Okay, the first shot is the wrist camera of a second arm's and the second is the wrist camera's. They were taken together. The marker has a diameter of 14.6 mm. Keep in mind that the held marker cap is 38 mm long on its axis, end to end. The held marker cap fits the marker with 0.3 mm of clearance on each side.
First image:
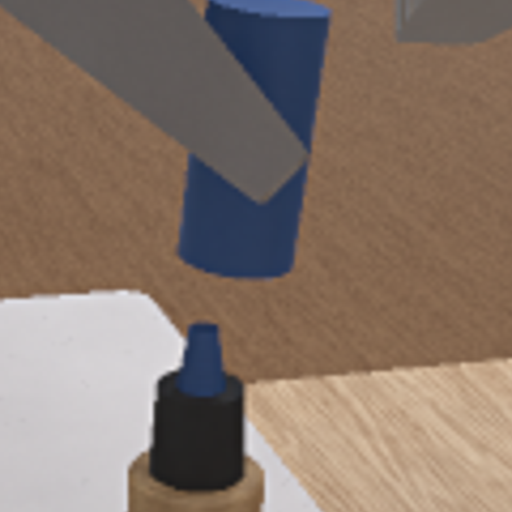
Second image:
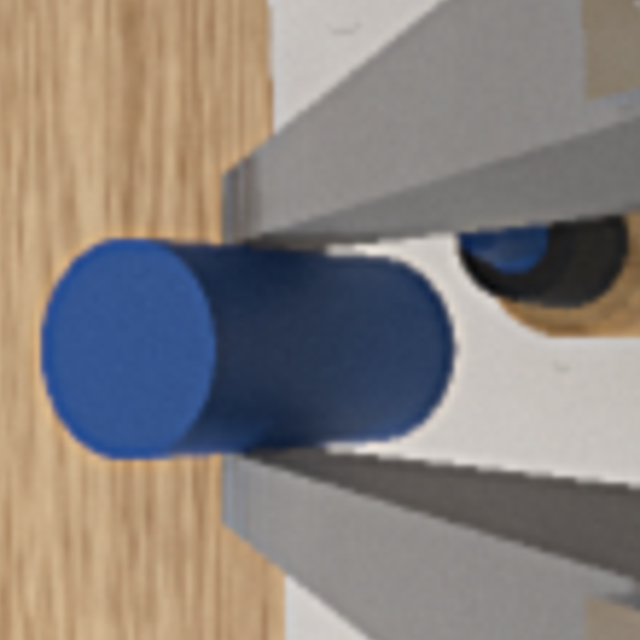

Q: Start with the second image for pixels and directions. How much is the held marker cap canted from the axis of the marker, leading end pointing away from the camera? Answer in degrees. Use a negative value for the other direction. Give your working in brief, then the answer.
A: If it were straight, the held marker cap would be seen about 27° from end-on
It's seen about 31° from end-on
Its back end leans 31 - 27 = 4° away from the camera, so its leading end points towards the camera
Answer: -4
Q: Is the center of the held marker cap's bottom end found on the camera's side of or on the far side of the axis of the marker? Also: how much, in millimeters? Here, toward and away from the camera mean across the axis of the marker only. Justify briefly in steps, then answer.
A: The second image: leading end at (375, 349), marker at (477, 231)
The first image: leading end at (235, 259), marker at (204, 327)
Let g be the gap along the axis, d the offset away from the second image's camera, and s the offset downward in the second image
s ≈ 11.5 mm
In the second image it looks 8.4 mm out along the axis: 0.41 g + 0.91 d - 0.07 s = 8.4
In the first image it looks 10.4 mm out along the axis: 0.92 g + 0.1 d + 0.37 s = 10.4
Solving: g = 5.9 mm, d = 7.5 mm
Answer: 7.5 mm to the far side
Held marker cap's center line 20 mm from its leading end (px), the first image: (252, 129)
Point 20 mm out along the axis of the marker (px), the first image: (210, 194)
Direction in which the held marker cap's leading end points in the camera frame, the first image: [-0.12, 0.91, 0.40]
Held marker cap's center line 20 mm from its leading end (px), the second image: (255, 349)
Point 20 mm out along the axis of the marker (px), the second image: (383, 221)
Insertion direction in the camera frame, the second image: [0.62, -0.01, 0.79]
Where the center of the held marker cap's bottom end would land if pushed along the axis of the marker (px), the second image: (402, 348)
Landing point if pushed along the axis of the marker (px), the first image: (233, 296)
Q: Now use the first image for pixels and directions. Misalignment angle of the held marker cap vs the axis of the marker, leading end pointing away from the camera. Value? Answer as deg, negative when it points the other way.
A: -1
